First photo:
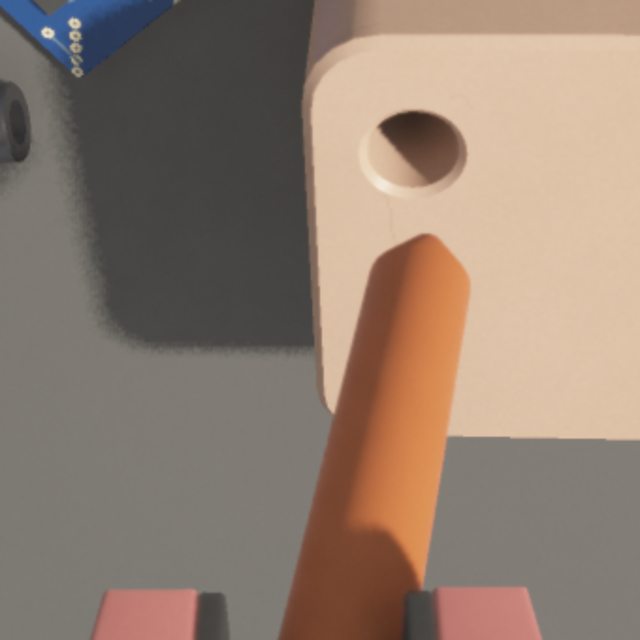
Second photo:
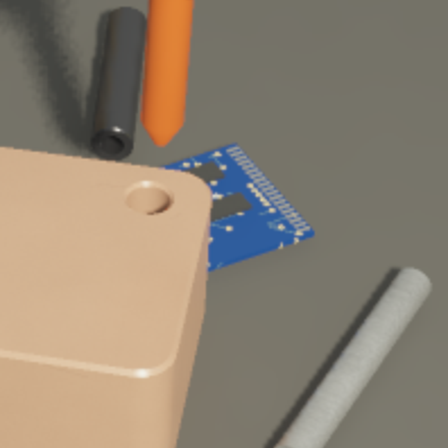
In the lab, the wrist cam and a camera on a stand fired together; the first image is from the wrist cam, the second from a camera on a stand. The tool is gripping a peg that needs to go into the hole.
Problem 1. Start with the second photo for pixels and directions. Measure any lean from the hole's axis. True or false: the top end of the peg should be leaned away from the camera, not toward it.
False
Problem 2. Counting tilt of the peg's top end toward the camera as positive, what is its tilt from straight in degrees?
-7°
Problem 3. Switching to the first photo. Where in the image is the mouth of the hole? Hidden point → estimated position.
(412, 155)
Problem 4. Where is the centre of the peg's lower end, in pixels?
(427, 245)
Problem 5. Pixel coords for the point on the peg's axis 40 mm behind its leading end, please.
(365, 547)
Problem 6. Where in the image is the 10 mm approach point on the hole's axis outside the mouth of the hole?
(411, 208)
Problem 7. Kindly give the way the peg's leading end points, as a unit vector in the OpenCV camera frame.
[0.18, -0.69, 0.70]
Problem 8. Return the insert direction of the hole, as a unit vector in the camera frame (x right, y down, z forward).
[0.06, -0.71, 0.70]
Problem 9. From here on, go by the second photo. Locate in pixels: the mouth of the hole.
(148, 197)
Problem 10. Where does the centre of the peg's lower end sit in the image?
(160, 142)
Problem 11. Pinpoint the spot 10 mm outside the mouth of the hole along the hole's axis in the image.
(150, 166)
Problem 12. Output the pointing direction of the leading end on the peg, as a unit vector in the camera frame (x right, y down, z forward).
[0.01, 0.86, 0.51]
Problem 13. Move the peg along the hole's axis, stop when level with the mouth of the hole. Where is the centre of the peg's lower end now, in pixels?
(157, 203)
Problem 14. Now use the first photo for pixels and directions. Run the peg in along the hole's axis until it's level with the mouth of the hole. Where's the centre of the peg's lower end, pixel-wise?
(427, 137)
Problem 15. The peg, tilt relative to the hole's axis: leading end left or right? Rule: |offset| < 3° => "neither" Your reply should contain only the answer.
Right
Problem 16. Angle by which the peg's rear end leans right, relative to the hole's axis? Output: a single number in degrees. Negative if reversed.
-7
